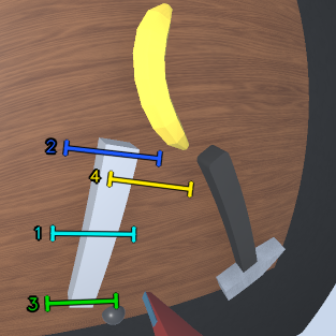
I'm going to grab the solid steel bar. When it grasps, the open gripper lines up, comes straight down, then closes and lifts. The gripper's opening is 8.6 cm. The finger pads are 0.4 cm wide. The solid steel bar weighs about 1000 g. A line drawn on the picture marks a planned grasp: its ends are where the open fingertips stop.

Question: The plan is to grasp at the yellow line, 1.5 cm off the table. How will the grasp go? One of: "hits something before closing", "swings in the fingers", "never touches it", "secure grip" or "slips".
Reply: hits something before closing
